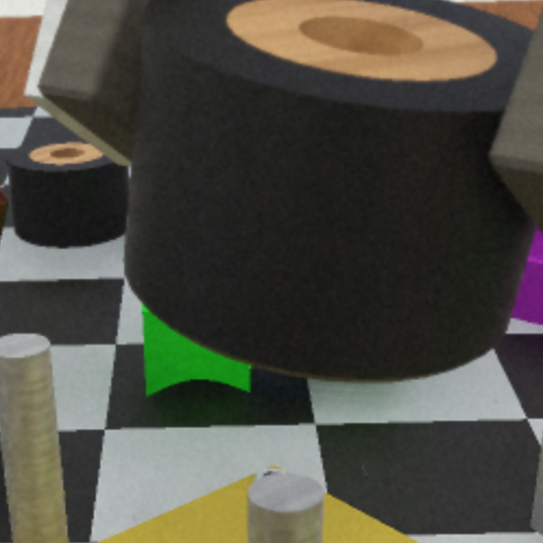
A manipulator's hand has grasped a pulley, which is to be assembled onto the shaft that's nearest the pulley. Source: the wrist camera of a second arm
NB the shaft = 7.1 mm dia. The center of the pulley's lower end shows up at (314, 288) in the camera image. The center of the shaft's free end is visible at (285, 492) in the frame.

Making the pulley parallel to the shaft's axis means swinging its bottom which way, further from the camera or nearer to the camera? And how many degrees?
nearer, 4°
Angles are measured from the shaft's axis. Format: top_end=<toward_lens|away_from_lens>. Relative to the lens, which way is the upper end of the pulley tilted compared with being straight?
top_end=toward_lens
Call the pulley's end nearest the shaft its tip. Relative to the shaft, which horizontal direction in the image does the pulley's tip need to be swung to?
Right
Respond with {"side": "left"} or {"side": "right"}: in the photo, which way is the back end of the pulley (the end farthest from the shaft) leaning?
{"side": "right"}
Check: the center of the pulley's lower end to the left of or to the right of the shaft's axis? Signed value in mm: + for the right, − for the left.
2.2
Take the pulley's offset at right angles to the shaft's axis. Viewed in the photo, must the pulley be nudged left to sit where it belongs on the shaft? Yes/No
Yes
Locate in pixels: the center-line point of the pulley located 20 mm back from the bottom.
(359, 46)
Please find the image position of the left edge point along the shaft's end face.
(247, 491)
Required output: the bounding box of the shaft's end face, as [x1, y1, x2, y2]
[247, 473, 323, 511]
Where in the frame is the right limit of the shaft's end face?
(324, 492)
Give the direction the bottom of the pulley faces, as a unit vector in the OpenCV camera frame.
[-0.10, 0.80, 0.60]
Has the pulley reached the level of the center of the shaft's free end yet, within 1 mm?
no
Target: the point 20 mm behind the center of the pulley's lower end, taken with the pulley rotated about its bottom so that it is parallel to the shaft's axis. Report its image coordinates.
(321, 40)
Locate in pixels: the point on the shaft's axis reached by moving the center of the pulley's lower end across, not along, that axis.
(288, 289)
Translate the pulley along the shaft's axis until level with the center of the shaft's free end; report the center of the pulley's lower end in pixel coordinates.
(309, 491)
